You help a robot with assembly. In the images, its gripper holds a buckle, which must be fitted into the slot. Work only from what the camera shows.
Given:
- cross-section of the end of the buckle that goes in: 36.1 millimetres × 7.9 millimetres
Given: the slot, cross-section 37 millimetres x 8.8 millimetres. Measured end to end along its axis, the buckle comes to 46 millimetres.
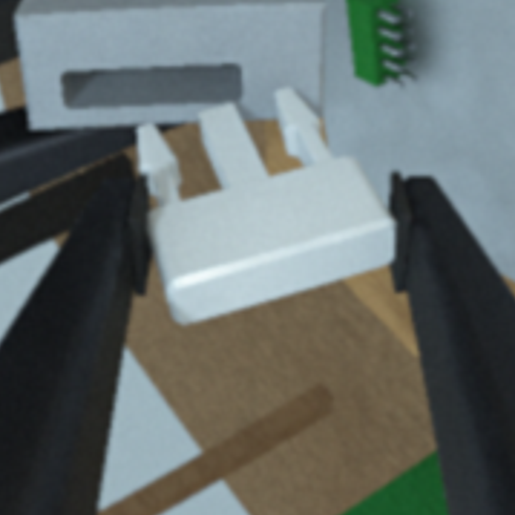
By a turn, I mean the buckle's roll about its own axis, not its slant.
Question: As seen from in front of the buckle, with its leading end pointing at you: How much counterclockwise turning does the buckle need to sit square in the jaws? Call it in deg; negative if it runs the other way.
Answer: 6
